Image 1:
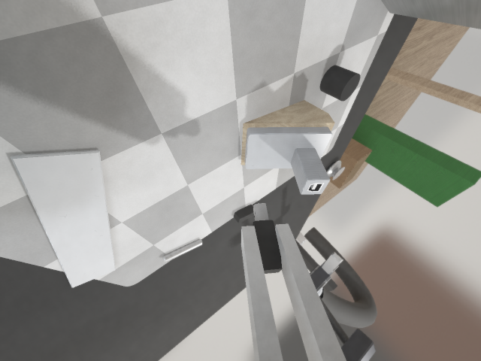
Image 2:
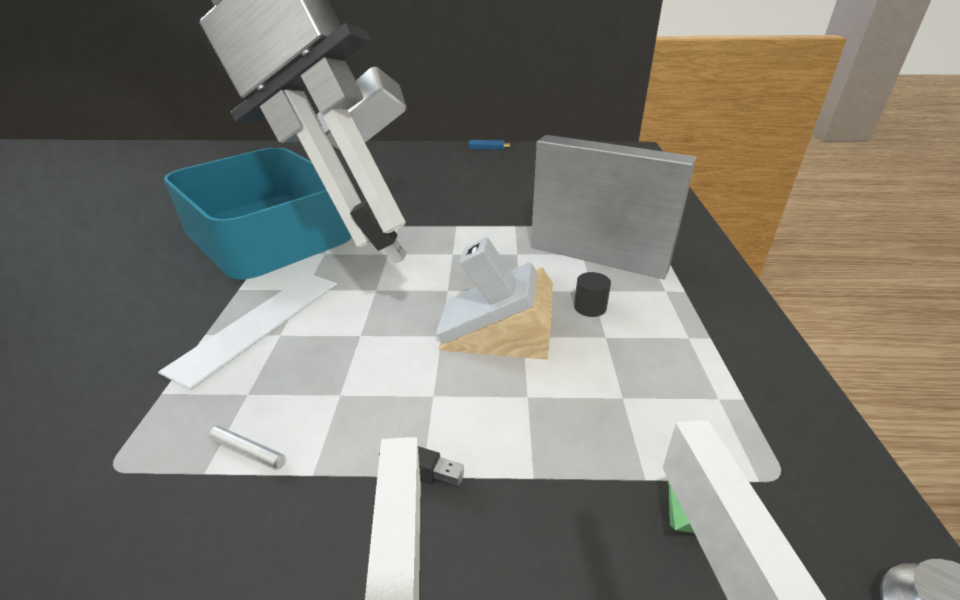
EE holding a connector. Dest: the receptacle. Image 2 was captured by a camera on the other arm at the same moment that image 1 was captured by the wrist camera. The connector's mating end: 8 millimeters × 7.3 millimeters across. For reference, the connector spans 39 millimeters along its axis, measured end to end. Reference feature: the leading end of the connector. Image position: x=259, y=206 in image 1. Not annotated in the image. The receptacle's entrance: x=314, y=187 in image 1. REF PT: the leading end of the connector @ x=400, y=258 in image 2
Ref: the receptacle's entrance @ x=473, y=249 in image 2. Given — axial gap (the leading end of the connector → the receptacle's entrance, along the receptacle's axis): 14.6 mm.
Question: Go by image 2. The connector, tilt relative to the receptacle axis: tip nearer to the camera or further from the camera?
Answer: Further
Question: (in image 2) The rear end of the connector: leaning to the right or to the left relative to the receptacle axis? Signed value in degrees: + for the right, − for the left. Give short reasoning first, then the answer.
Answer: Tip at x=400, y=258
30 mm back along its center line: x=368, y=218
If it were straight, that would be at x=368, y=218
The difference has a component of 0.5 px to the right
At about 1.79 px/mm, that's 0.5 / 1.79 = 0.3 mm
Its rear end leans asin(0.3 / 30) = 1° that way, so its tip points to the left
Answer: 1
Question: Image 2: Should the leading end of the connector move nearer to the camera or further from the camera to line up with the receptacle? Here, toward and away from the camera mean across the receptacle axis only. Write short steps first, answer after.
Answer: Image 2: tip at x=400, y=258, receptacle at x=473, y=249
Image 1: tip at x=259, y=206, receptacle at x=314, y=187
Let g be the gap along the axis, d the offset away from image 2's camera, and s the offset to the right in image 2
s ≈ -36.8 mm
In image 2 it looks 19.9 mm out along the axis: 0.94 g + 0.34 d + 0.02 s = 19.9
In image 1 it looks 0.3 mm out along the axis: 0.84 g - 0.54 d + 0.02 s = 0.3
Solving: g = 14.5 mm, d = 20.6 mm
Answer: Nearer
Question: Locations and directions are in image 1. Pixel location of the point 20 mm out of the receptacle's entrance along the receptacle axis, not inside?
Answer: x=324, y=212
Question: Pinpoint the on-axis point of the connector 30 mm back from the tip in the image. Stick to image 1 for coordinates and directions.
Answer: x=267, y=254
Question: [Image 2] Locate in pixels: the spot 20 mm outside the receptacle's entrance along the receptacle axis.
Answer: x=453, y=220
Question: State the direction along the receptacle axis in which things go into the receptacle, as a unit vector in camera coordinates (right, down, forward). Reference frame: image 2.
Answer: [0.54, 0.73, 0.42]
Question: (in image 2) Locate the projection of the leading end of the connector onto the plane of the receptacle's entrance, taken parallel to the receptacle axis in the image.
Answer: x=415, y=277
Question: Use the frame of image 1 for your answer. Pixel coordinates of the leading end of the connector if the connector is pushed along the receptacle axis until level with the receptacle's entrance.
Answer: x=256, y=188
